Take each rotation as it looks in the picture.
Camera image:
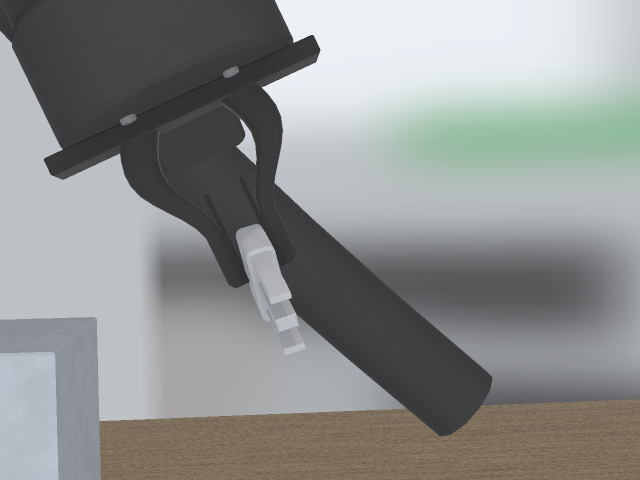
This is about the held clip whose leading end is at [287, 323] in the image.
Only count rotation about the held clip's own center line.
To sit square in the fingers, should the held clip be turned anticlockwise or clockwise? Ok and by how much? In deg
9° anticlockwise

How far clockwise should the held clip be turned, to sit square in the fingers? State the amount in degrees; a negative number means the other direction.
-9
